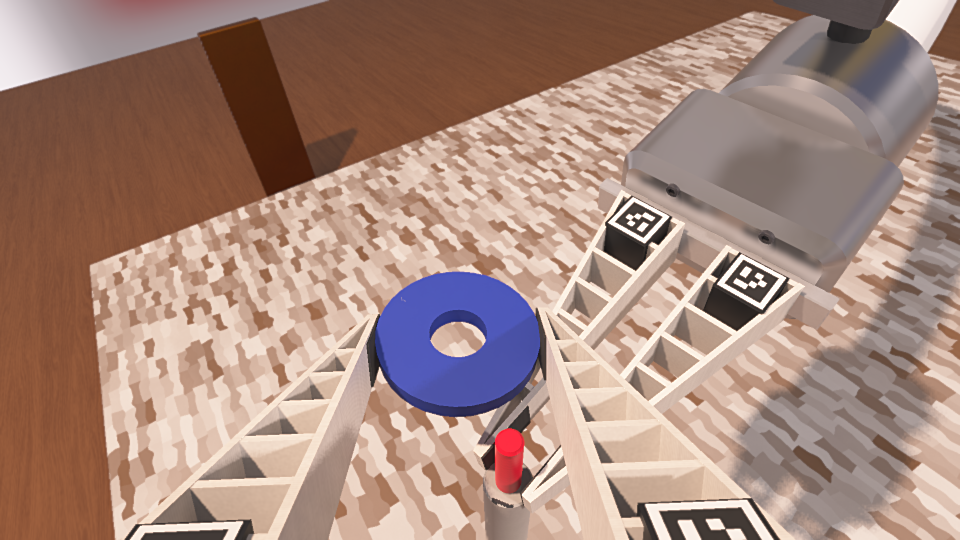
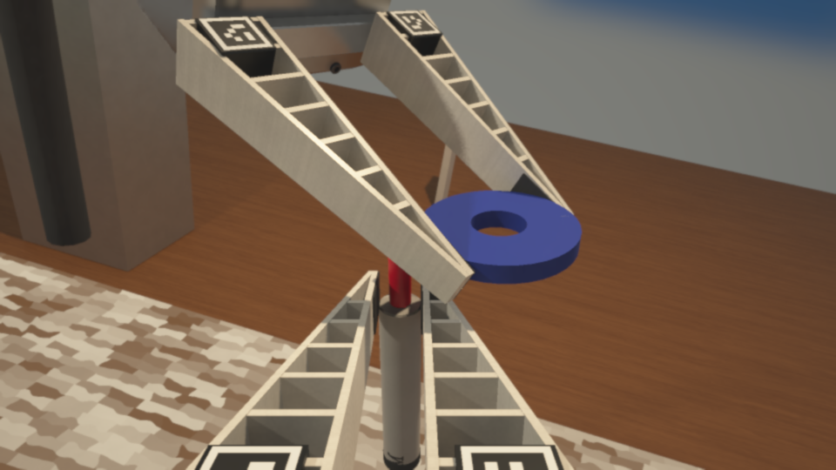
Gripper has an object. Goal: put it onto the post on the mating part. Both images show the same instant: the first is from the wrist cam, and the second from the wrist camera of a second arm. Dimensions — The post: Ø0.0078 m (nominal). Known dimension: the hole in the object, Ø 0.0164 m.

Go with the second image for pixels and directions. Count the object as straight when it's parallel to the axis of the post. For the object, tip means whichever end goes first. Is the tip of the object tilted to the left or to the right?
The tip is tilted to the right.
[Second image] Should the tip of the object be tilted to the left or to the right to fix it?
The tip should be tilted to the left.
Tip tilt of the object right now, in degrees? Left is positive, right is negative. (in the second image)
-2°
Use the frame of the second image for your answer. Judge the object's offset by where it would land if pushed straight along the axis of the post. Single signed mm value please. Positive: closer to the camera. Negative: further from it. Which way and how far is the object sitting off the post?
8.7
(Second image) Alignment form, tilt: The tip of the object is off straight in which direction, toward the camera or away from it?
The tip is off straight by 2° away from the camera.
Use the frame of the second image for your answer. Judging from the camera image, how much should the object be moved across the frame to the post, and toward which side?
30.4 mm toward the left
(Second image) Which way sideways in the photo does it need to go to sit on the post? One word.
left
